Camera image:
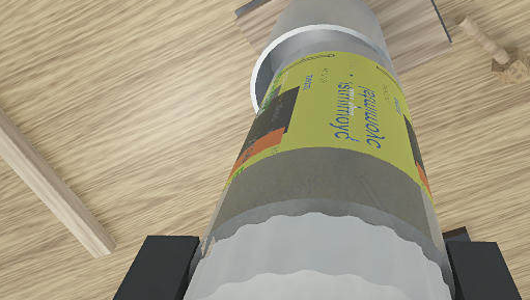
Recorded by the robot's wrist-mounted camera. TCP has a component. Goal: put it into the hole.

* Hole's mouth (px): (324, 94)
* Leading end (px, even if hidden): (336, 101)
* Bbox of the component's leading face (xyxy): [274, 43, 399, 152]
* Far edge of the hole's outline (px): (322, 150)
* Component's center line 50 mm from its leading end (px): (330, 179)
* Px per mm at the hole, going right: 2.1
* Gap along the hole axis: 7.4 mm
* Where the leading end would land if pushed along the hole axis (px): (336, 93)
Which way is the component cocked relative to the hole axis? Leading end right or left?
Right
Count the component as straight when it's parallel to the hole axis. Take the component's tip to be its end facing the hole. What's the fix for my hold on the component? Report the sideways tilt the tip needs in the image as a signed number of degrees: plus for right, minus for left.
-2°
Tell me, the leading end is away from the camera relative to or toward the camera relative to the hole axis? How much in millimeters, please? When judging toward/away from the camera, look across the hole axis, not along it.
Toward, 0.6 mm
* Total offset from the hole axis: 5.8 mm
